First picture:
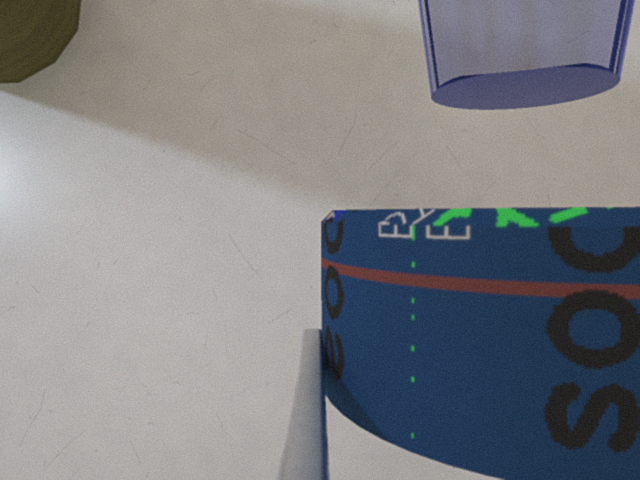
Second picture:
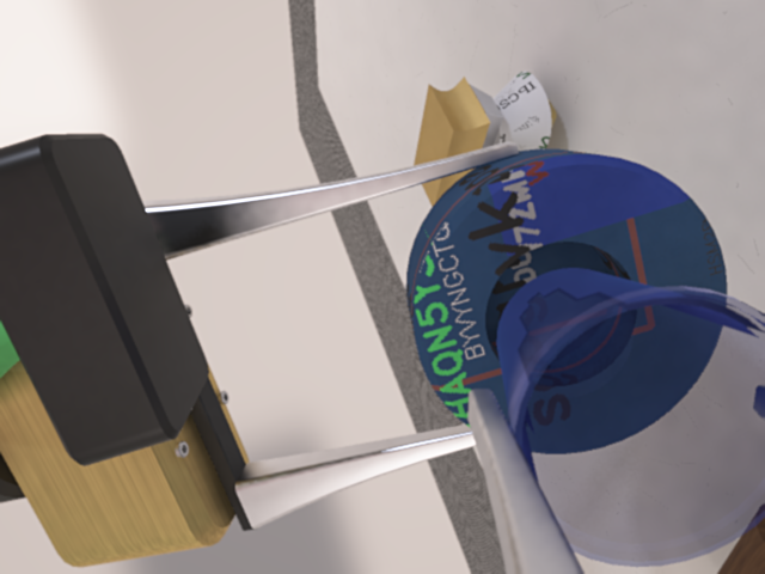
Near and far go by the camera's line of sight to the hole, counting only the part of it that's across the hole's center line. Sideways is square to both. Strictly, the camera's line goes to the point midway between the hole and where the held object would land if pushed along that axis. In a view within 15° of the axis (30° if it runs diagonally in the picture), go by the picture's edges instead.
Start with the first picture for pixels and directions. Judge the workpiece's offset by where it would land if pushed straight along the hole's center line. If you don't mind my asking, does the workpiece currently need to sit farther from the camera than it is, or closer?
farther
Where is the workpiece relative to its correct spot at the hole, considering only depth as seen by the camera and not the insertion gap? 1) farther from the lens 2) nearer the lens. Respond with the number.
2
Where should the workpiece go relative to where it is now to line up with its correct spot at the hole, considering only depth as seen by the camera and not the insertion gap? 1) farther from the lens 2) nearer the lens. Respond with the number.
1
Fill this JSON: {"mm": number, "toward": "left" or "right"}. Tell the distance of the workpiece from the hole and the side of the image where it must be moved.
{"mm": 1.8, "toward": "right"}
